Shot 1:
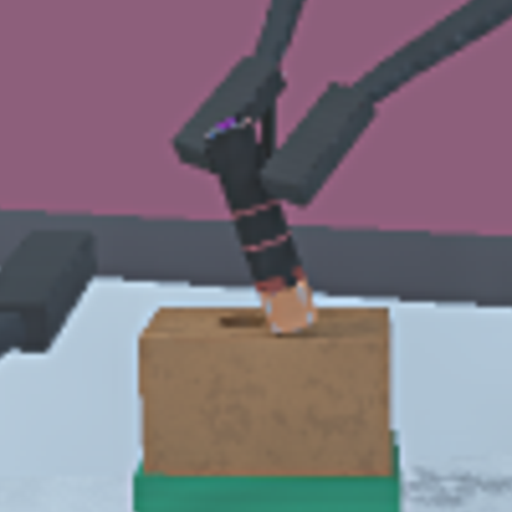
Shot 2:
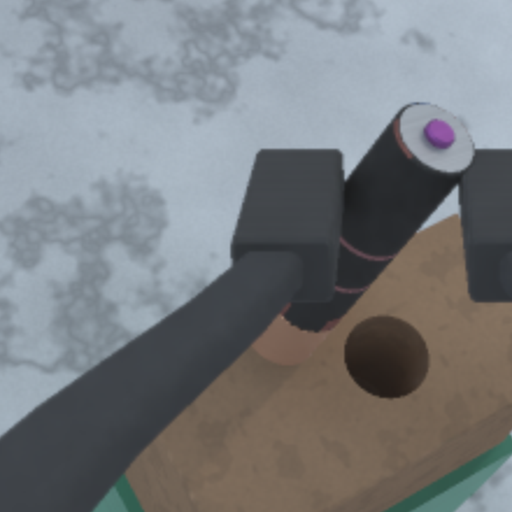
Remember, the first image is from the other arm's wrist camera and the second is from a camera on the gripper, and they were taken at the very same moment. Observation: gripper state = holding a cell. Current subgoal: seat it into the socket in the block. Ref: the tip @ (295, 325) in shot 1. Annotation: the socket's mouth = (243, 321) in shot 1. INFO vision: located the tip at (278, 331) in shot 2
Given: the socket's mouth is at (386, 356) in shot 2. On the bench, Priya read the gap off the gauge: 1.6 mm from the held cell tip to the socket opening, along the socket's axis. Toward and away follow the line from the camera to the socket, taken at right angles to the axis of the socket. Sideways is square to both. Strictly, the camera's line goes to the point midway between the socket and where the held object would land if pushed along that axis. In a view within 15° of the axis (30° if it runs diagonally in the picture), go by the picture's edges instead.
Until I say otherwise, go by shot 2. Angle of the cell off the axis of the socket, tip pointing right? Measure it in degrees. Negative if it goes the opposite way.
-9

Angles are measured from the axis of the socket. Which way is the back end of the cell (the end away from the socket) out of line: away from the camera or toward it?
Away from the camera

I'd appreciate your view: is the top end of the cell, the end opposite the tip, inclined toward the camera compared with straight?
No

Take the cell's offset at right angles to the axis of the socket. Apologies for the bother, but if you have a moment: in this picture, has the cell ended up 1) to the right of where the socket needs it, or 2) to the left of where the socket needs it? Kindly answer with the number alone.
2

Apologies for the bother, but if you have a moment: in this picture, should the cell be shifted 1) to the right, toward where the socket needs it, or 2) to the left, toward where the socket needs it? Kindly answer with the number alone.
1
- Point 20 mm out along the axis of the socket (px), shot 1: (241, 231)
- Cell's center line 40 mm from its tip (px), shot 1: (233, 145)
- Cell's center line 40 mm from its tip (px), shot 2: (420, 157)
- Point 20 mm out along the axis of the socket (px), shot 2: (422, 299)
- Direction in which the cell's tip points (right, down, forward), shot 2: [-0.45, 0.60, 0.67]
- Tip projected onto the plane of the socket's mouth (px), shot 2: (276, 335)
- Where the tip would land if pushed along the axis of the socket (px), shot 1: (295, 332)

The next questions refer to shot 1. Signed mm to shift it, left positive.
11 mm

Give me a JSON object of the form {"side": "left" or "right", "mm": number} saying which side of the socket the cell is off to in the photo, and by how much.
{"side": "right", "mm": 11}

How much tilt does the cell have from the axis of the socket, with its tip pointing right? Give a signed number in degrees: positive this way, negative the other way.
18

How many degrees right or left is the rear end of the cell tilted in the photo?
18° left.
